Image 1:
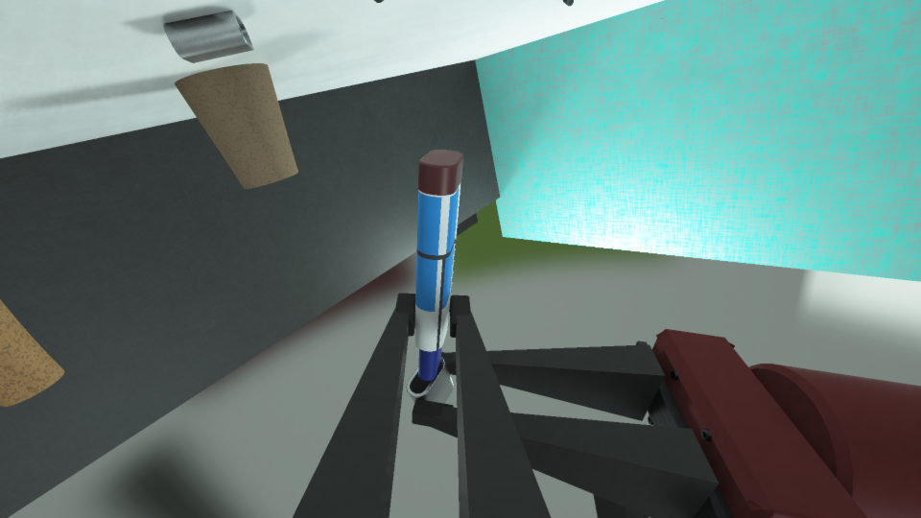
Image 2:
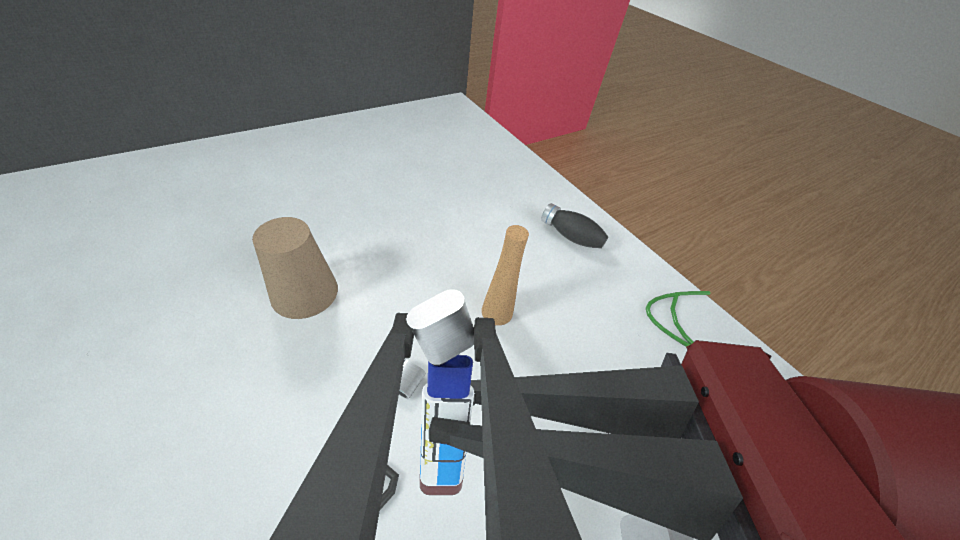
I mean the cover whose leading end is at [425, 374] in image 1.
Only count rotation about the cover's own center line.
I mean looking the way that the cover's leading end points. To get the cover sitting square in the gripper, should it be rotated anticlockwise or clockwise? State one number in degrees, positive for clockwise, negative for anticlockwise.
+27
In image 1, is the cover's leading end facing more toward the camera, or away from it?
Toward
